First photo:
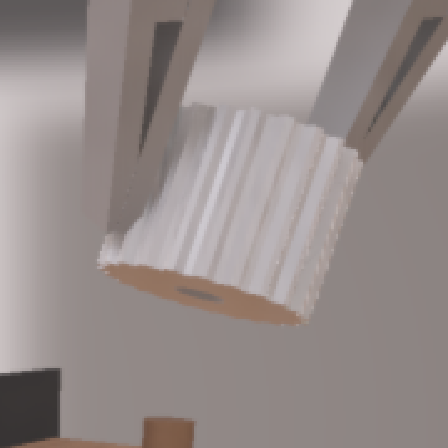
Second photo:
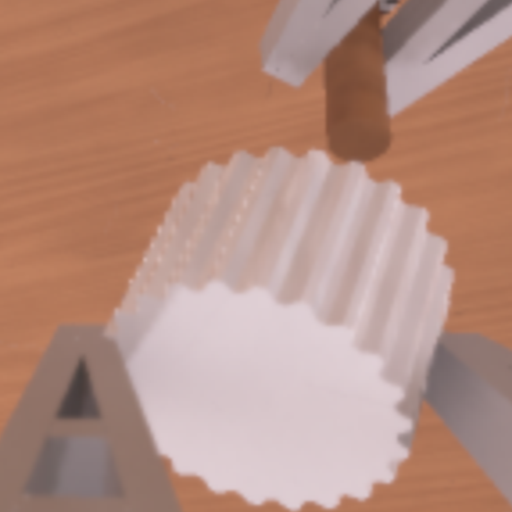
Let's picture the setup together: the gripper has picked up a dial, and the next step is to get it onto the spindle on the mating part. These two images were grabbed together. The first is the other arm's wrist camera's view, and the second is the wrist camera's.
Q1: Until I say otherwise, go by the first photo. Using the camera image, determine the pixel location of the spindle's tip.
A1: (169, 419)

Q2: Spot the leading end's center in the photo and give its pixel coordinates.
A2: (199, 294)

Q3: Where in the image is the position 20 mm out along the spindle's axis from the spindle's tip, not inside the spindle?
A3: (182, 235)

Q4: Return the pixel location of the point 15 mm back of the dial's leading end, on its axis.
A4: (242, 164)

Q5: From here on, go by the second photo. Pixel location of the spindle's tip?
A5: (359, 140)

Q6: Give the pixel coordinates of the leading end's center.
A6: (301, 261)

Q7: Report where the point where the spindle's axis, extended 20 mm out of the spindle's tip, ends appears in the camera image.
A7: (369, 306)

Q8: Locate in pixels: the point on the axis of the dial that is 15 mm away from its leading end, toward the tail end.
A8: (253, 381)

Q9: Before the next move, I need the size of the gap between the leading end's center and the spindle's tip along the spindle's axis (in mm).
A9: 14 mm

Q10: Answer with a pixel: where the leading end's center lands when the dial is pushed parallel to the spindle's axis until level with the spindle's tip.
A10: (299, 152)

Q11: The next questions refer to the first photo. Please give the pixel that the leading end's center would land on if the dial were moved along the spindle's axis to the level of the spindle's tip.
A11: (189, 416)

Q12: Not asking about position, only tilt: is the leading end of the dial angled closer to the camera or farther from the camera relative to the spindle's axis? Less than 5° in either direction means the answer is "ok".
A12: closer

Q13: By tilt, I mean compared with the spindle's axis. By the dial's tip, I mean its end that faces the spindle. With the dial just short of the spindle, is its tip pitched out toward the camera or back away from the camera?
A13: Out toward the camera

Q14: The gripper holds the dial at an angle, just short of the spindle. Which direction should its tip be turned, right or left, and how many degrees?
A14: Right, 13.9 degrees

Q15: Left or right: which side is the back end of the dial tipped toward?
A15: Right

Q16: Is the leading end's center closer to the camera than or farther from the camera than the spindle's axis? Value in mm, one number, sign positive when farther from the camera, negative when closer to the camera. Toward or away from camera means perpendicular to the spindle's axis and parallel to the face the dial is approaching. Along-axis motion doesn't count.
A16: 5

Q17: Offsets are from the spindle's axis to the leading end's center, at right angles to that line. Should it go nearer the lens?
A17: Yes
